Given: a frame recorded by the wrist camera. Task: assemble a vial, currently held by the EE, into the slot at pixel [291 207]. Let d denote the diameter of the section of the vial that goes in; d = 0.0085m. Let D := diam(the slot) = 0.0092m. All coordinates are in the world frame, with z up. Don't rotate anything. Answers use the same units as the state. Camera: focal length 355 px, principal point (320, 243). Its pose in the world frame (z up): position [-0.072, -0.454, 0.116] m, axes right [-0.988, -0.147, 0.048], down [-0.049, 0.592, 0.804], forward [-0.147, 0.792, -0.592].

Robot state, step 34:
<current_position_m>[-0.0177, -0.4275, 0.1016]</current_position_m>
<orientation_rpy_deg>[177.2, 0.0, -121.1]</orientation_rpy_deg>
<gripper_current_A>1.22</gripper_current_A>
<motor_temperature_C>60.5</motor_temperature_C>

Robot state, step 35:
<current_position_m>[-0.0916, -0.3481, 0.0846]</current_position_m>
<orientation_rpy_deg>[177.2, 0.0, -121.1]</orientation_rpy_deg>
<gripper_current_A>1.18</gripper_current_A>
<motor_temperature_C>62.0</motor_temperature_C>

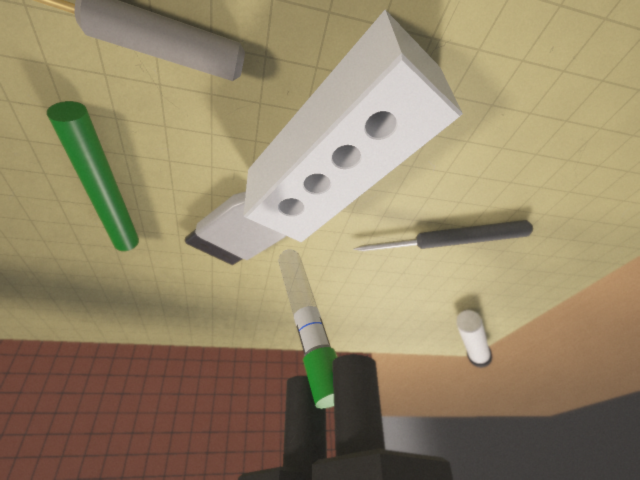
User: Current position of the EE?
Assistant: [-0.0916, -0.3481, 0.0846]
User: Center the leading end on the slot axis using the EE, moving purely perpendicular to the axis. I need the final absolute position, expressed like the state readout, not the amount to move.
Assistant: [-0.0920, -0.3624, 0.0846]
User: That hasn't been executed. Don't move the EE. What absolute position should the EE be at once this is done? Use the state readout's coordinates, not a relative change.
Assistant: [-0.0916, -0.3481, 0.0846]
